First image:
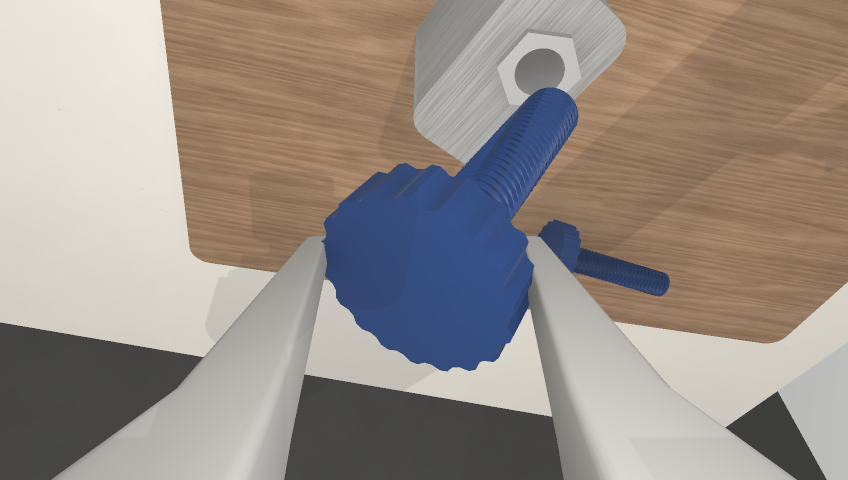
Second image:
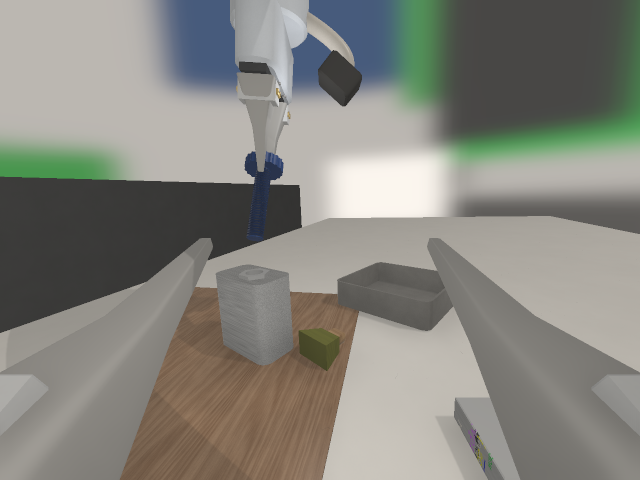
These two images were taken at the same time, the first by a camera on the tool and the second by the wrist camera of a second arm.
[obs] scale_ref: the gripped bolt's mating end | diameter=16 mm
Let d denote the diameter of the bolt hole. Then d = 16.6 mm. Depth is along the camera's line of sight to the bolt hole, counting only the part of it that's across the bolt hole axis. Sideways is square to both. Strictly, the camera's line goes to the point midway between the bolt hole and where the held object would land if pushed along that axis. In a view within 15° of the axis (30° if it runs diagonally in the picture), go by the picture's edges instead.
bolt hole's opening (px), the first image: (539, 72)
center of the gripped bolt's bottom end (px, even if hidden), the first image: (551, 113)
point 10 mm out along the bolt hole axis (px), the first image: (544, 86)
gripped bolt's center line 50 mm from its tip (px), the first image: (483, 198)
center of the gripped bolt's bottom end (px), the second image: (254, 238)
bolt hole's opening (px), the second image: (254, 272)
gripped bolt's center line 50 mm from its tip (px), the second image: (261, 190)
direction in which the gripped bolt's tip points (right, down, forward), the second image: [-0.05, 0.95, -0.30]
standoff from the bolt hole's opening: 32 mm
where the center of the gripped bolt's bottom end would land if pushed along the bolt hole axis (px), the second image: (257, 271)
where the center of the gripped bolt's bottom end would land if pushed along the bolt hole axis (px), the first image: (534, 65)

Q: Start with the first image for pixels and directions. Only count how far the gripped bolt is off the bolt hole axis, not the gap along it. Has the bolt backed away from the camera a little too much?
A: No

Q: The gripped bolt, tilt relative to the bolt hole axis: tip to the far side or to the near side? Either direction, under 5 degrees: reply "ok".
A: far side

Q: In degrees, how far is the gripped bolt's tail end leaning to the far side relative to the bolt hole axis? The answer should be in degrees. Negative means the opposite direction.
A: -17

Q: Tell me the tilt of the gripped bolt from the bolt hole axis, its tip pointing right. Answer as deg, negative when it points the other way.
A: 23

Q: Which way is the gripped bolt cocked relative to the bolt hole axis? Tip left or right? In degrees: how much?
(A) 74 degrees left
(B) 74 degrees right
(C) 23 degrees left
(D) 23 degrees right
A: D

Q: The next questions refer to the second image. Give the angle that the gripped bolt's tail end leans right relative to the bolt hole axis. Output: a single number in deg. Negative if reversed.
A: 12

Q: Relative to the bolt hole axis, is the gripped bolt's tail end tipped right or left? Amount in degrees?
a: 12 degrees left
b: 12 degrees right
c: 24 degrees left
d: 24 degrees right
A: b
